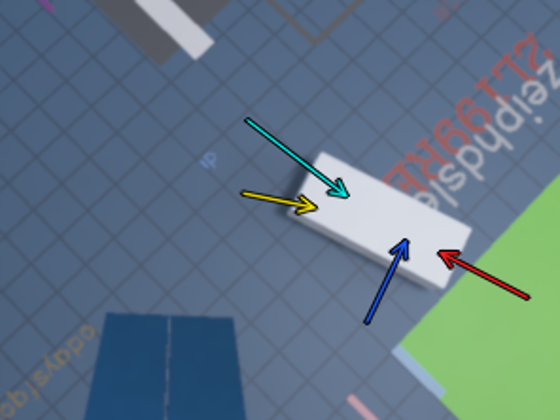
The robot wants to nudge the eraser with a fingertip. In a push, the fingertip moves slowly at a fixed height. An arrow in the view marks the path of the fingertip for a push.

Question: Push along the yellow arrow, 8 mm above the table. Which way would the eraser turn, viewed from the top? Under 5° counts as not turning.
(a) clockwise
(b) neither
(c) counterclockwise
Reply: b
